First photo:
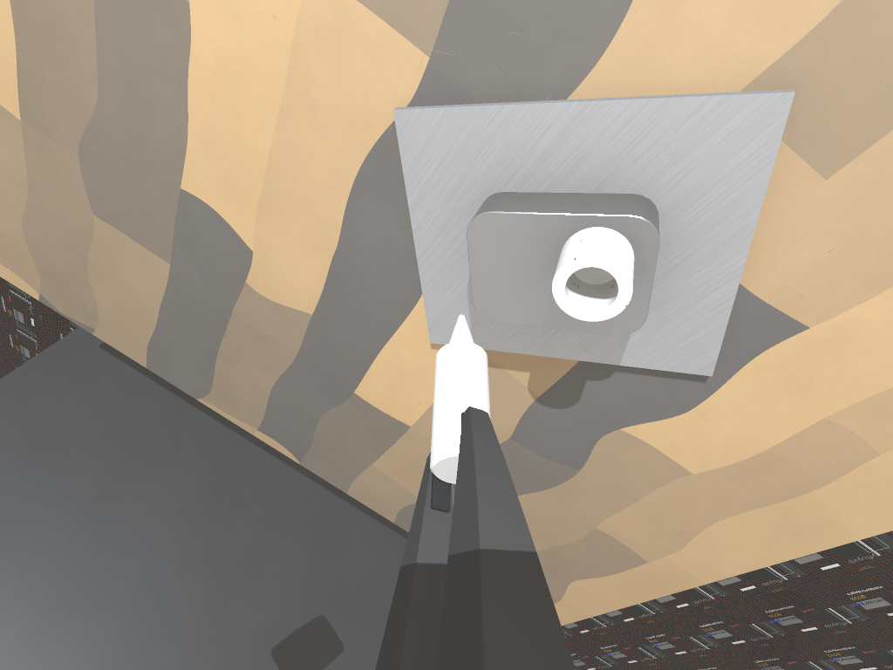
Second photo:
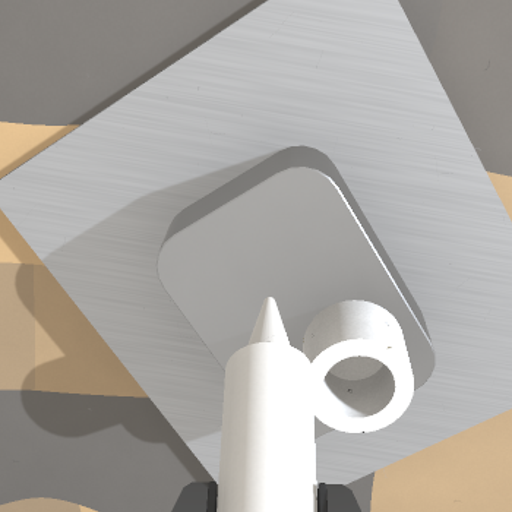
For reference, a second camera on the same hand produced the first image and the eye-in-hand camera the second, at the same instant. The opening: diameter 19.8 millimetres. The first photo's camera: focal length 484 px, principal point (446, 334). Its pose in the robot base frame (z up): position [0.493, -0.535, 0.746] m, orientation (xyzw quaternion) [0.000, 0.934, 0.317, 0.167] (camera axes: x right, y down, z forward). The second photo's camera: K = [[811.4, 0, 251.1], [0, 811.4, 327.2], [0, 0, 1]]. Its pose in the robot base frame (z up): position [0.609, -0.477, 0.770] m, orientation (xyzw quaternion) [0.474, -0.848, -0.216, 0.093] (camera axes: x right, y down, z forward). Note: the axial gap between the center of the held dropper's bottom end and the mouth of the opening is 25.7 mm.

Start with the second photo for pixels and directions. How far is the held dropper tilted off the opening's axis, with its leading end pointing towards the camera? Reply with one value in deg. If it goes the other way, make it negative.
+18
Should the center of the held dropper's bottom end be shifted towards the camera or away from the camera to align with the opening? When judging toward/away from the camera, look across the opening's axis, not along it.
Away
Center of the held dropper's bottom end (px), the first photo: (461, 316)
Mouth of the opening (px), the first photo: (591, 289)
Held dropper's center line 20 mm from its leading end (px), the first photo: (461, 356)
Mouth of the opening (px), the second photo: (358, 387)
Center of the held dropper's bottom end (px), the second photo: (269, 300)
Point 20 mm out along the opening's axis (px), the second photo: (364, 428)
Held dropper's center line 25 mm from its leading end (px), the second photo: (268, 385)
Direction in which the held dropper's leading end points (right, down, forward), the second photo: [0.02, -0.71, 0.71]
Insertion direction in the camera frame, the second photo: [0.05, -0.45, 0.89]
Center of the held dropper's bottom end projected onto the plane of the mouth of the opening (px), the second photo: (272, 257)
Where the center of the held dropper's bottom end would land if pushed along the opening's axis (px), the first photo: (479, 282)
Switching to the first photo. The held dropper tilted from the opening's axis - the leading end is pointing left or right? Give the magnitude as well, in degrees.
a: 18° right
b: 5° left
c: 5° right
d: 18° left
d
